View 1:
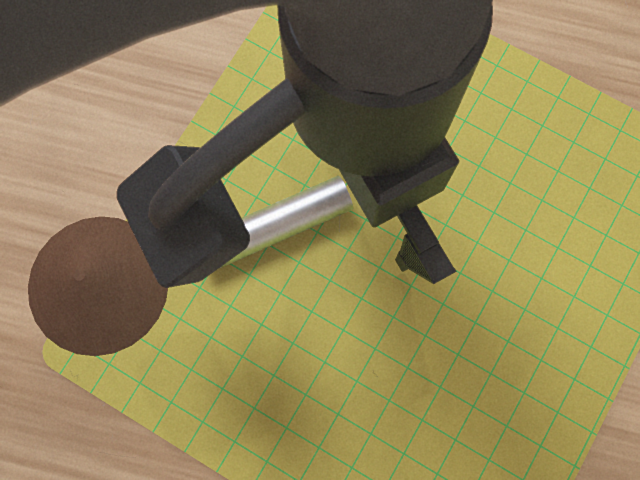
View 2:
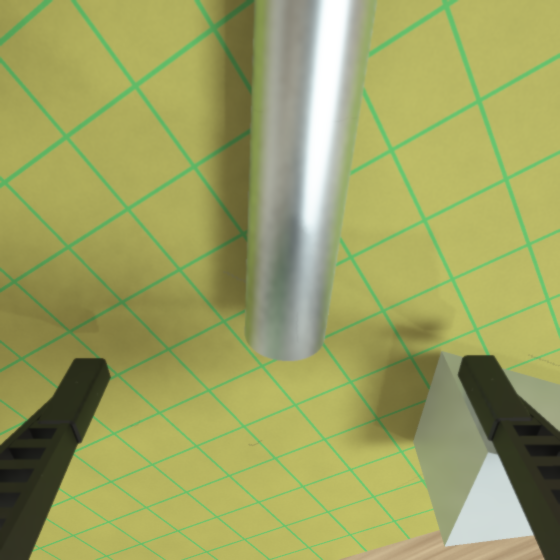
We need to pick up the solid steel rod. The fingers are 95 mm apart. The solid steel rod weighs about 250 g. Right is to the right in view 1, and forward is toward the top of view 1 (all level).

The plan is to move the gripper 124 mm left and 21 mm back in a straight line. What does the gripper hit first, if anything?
Nothing
